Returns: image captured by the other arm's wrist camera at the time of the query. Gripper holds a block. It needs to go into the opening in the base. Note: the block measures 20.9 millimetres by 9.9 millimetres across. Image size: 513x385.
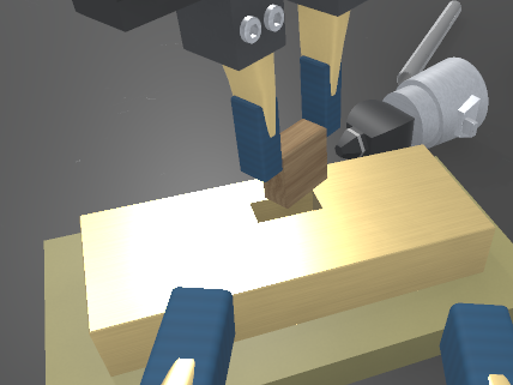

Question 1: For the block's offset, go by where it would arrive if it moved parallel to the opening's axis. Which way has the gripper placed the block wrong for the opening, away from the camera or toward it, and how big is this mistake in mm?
Away from the camera, 7.2 mm.

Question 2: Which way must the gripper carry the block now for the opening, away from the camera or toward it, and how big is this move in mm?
Toward the camera, 7.2 mm.

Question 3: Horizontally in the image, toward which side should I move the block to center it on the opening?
The left.

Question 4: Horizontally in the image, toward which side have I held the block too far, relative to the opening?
The right.

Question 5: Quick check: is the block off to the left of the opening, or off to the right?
It's off to the right.

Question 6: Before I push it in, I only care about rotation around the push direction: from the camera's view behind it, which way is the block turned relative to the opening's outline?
Counterclockwise

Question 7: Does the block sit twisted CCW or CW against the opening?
It sits twisted 32° CCW.
